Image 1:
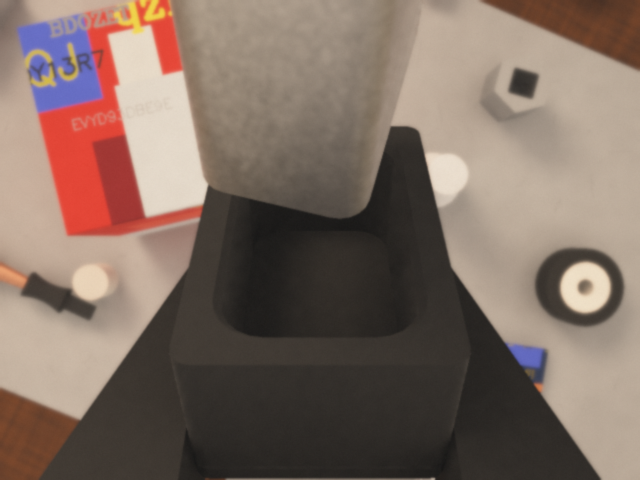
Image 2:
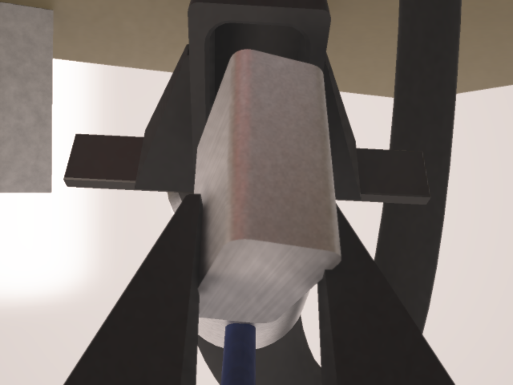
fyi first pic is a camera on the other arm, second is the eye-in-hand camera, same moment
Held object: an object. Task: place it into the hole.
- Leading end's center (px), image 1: (319, 92)
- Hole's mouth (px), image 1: (320, 218)
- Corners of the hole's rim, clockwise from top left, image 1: (247, 140), (392, 140), (424, 331), (215, 331)
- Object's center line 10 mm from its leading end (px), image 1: (322, 27)
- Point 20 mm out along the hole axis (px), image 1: (320, 84)
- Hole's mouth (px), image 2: (254, 102)
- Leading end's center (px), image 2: (254, 117)
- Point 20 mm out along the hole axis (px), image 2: (253, 148)
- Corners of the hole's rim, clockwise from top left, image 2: (208, 23), (309, 29), (291, 167), (209, 162)
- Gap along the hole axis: 15.9 mm
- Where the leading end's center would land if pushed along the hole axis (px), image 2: (255, 82)
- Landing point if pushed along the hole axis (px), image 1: (319, 193)
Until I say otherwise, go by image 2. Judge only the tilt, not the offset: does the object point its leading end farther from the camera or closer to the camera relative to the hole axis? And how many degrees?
Closer, 16°
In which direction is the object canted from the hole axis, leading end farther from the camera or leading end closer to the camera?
Closer
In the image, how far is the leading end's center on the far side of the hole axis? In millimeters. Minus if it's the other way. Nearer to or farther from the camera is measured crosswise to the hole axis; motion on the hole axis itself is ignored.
-6.0
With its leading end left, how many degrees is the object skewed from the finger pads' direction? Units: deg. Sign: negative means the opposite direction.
0
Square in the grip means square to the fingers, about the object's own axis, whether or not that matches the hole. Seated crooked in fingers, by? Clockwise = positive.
+18°
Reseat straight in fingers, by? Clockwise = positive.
-18°
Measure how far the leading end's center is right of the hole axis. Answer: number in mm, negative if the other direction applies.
0.1
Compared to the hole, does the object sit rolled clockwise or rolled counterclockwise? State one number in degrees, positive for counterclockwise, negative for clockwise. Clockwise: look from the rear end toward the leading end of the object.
-15
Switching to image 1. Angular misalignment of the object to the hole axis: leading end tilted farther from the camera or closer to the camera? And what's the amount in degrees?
Farther, 16°
